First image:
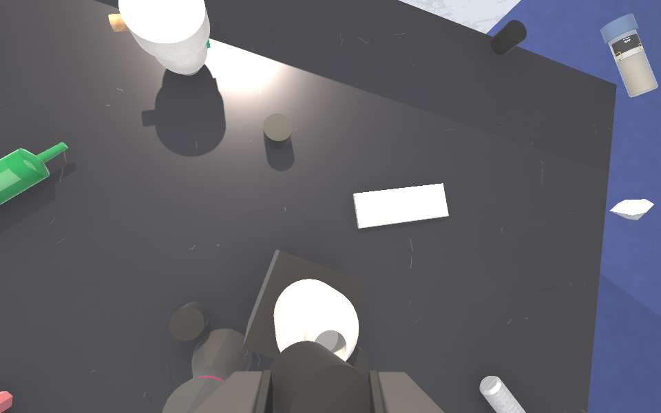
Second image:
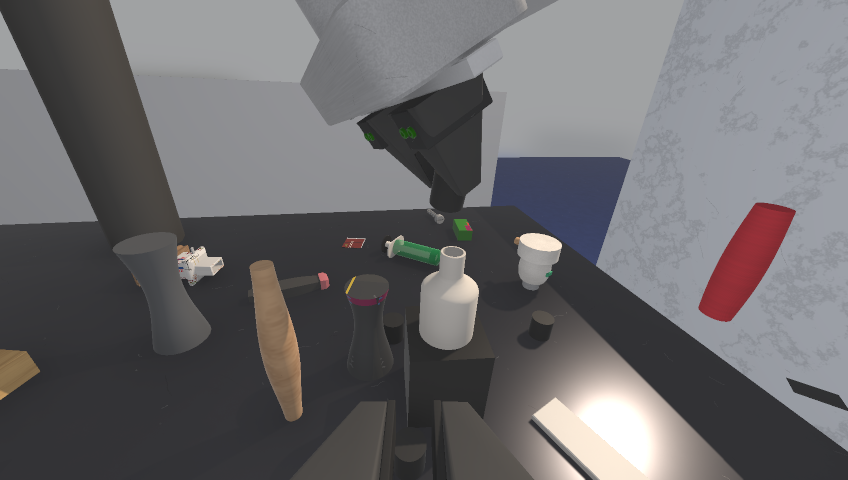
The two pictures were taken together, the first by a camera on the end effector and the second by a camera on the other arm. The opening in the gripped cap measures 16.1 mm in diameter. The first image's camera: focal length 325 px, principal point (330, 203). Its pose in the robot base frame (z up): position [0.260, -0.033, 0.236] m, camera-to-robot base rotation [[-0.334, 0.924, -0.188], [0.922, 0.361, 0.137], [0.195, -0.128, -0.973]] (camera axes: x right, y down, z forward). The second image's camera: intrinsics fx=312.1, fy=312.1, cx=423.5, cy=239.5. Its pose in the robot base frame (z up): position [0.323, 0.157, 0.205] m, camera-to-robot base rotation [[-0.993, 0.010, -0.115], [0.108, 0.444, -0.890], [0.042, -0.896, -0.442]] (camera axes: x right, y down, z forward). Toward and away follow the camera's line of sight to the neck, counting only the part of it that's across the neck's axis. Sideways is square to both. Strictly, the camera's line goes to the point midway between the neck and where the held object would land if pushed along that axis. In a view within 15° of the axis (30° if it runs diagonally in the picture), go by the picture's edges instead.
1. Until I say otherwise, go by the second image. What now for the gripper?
Swing the gripped cap's back end 7 degrees left and 11 degrees away from the camera, pivoting on its leading end. Move the gripped cap 7 mm right and 11 mm towards the camera. Then slide it straight on.
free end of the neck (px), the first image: (329, 348)
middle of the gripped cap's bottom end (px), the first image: (302, 379)
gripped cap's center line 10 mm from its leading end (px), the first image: (316, 395)
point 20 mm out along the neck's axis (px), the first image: (343, 369)
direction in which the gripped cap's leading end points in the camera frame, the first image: [-0.41, 0.12, 0.90]
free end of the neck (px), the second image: (453, 251)
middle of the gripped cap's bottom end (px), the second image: (446, 203)
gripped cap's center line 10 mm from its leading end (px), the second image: (449, 188)
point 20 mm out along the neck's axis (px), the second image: (456, 219)
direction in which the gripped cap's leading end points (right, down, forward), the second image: [-0.14, 0.78, 0.61]
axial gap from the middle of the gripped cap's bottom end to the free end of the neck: 25 mm
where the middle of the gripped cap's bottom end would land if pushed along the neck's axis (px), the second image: (443, 242)
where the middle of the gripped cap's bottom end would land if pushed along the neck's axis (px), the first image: (294, 350)
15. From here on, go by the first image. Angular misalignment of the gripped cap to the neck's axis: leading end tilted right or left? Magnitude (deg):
12 degrees left
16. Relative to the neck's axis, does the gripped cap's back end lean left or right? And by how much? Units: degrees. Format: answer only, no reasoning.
12 degrees right
